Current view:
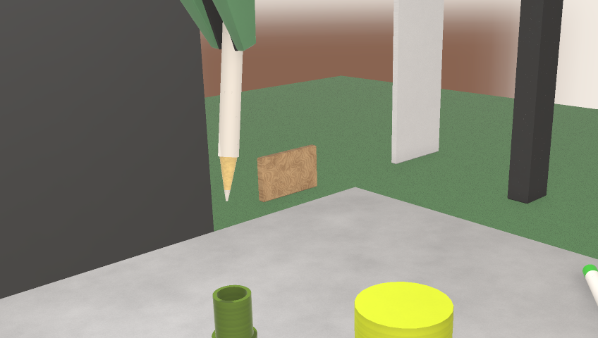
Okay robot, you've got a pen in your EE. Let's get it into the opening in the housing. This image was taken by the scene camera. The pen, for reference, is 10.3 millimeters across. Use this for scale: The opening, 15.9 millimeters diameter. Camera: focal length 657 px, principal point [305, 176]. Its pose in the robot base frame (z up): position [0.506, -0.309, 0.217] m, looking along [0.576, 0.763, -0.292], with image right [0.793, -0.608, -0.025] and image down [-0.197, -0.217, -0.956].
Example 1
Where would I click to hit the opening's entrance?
[231, 293]

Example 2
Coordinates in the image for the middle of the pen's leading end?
[226, 200]

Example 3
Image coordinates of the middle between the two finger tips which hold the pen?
[233, 47]

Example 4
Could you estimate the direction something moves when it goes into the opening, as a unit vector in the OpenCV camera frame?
[0.02, 0.96, 0.29]

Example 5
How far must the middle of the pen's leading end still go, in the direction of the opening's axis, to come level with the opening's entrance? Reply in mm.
51.9 mm

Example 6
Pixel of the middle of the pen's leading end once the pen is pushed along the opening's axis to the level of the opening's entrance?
[232, 295]

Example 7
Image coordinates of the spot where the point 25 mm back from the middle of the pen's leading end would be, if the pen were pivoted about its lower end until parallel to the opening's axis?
[223, 152]

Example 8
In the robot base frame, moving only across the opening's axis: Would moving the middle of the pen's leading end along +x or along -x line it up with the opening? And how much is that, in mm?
0.5 mm +x

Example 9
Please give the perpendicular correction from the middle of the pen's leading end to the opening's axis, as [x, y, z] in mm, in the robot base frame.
[0.5, 1.7, 0.0]

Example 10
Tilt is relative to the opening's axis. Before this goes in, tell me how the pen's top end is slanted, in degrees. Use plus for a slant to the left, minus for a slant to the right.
-6°

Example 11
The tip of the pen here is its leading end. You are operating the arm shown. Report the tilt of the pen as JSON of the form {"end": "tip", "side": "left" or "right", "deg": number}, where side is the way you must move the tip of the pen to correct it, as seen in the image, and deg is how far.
{"end": "tip", "side": "right", "deg": 6}

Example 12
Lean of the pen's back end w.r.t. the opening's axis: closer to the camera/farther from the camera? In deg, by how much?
12° farther

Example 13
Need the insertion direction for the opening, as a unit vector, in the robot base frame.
[0.00, 0.00, -1.00]

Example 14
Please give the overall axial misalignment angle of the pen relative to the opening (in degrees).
13
